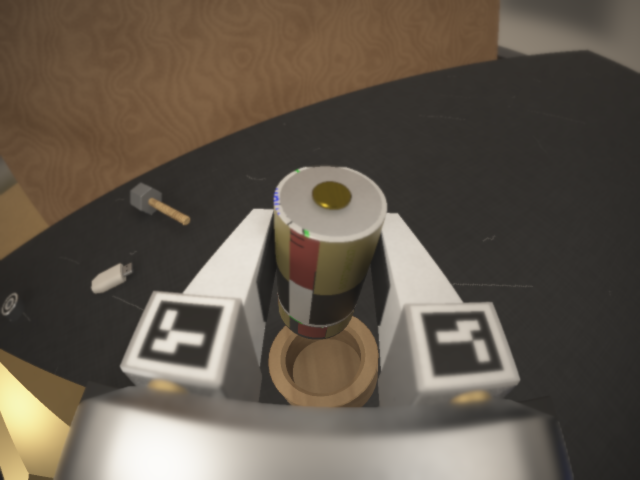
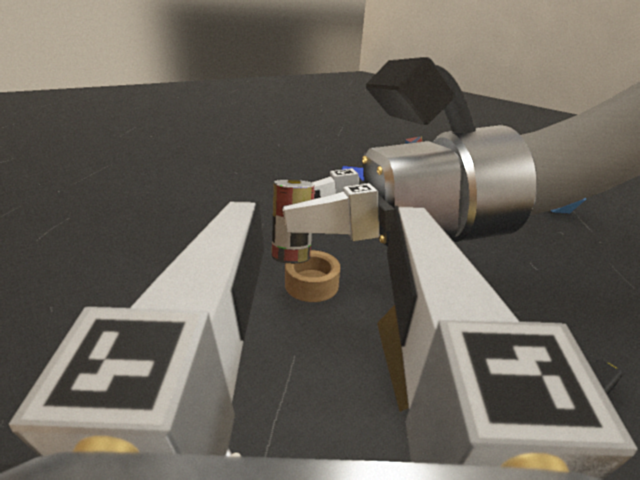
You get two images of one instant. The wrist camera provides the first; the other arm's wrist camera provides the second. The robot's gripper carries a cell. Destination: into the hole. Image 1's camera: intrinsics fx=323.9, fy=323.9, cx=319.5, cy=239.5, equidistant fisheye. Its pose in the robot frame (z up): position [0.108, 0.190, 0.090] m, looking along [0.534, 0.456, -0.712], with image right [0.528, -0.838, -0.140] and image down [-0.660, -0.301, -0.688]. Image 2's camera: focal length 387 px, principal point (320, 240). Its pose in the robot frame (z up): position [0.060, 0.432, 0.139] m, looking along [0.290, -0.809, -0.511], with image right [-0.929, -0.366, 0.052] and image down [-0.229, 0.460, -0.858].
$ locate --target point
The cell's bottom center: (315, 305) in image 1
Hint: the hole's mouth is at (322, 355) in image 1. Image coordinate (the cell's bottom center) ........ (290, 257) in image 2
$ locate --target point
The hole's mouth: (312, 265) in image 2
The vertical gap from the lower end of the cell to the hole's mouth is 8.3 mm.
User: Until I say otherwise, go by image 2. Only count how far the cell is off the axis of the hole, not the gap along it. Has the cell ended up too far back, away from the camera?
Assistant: No

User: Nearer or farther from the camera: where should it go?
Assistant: farther

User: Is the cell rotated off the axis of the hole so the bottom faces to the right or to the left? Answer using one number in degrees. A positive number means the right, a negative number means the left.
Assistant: -1

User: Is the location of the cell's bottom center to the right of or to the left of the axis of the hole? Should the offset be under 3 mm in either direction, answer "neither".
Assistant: Left

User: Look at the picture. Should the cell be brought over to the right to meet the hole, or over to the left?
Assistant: right

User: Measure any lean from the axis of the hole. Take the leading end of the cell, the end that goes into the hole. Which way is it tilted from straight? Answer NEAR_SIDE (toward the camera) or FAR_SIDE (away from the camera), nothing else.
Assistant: NEAR_SIDE

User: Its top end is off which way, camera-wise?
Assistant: Away from the camera.

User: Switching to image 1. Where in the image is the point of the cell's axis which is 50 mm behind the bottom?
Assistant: (331, 197)

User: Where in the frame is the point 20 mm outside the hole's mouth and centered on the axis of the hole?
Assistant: (313, 328)

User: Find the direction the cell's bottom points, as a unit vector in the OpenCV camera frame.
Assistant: [-0.08, 0.65, 0.76]

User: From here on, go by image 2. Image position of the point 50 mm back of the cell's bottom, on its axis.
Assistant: (294, 183)

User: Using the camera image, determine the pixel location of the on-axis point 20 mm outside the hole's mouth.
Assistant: (314, 240)

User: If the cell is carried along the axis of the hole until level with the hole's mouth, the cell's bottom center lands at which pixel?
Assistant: (290, 267)

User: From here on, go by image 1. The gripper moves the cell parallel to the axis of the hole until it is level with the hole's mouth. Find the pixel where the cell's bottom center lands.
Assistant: (319, 317)
